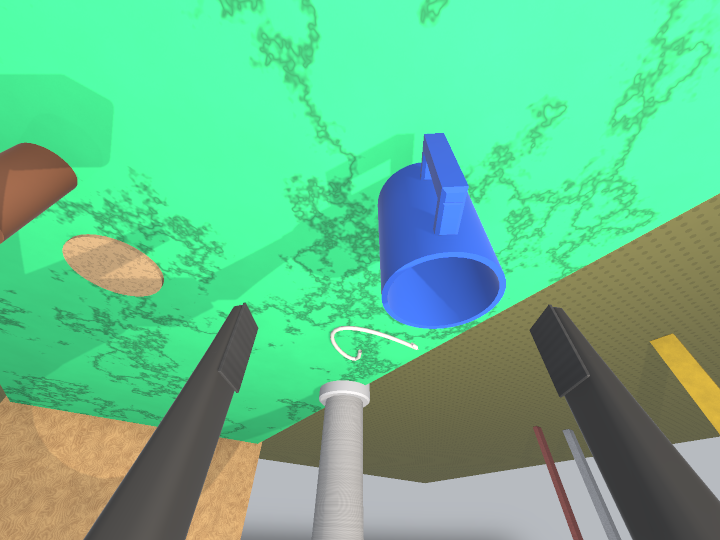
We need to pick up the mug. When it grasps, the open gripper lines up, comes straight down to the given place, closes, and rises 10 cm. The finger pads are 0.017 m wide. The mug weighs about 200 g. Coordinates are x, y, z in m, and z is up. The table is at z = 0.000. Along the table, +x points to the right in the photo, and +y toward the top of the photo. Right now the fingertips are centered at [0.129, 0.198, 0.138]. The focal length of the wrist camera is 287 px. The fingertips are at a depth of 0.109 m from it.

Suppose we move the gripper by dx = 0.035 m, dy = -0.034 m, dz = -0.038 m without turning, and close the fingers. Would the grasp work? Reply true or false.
false

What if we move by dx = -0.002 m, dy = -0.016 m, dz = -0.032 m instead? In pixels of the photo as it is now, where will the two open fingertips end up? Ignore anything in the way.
[275, 280] and [492, 280]

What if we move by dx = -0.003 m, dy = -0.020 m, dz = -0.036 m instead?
[277, 279] and [486, 280]

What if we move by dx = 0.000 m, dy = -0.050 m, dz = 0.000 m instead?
[279, 372] and [493, 374]

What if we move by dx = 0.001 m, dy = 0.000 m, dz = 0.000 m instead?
[254, 315] and [540, 317]

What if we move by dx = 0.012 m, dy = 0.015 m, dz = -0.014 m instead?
[285, 263] and [574, 264]

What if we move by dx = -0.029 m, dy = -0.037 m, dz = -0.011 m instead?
[221, 338] and [435, 340]

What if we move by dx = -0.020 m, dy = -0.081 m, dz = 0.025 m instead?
[242, 442] and [448, 446]

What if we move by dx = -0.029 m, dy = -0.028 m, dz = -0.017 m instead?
[219, 318] and [438, 320]
